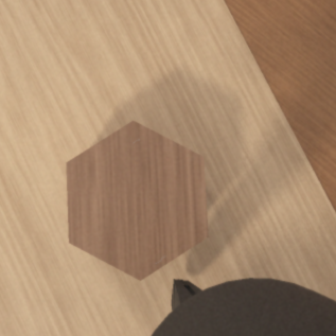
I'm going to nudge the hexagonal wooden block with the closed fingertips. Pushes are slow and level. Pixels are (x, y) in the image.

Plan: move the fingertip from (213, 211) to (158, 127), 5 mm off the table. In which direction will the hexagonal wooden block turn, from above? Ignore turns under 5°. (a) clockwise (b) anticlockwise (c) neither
b
